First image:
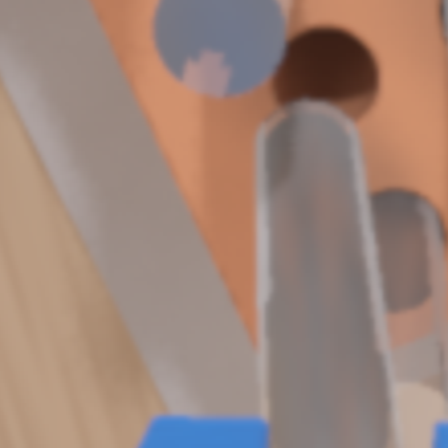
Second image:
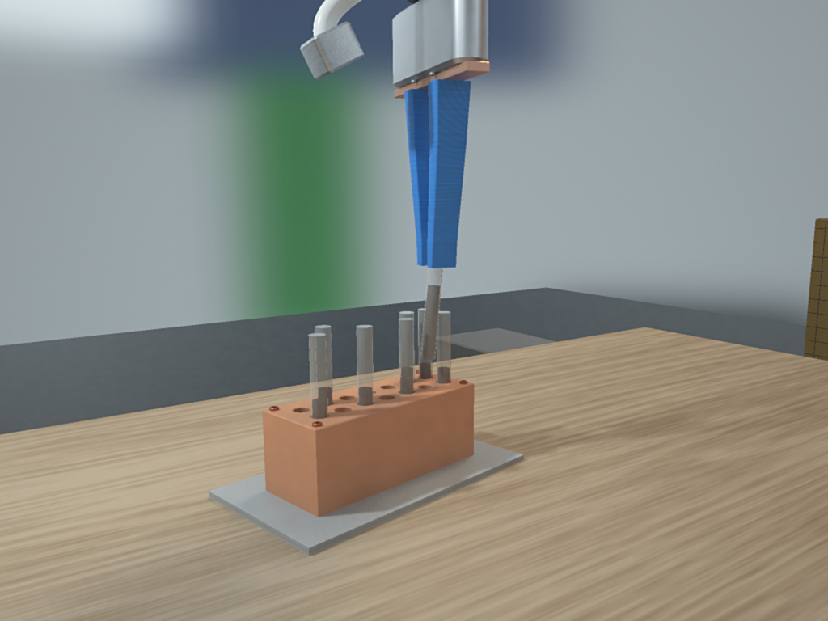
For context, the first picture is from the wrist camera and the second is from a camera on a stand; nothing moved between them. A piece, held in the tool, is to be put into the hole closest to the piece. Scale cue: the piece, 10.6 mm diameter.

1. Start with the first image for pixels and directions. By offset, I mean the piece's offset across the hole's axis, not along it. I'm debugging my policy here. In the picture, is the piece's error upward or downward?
Downward
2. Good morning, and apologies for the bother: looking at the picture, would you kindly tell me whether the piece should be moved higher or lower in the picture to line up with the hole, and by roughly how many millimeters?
Higher, by 1.1 mm
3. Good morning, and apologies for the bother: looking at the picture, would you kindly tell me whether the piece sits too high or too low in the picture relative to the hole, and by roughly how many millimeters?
Too low, by 1.1 mm
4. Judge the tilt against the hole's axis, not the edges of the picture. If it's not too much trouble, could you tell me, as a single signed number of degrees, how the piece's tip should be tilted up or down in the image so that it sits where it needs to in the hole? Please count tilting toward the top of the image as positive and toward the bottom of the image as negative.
-7°
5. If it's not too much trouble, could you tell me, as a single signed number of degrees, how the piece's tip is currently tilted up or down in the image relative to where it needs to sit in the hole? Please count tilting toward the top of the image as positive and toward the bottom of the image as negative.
+7°
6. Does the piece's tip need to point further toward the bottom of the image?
Yes
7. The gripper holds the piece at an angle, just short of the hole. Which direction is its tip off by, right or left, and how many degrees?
Left, 3 degrees
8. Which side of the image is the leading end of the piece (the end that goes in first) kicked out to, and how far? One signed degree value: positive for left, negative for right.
3°
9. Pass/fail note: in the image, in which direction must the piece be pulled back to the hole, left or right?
Right
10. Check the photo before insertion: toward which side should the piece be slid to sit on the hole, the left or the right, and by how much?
The right, 1.4 mm
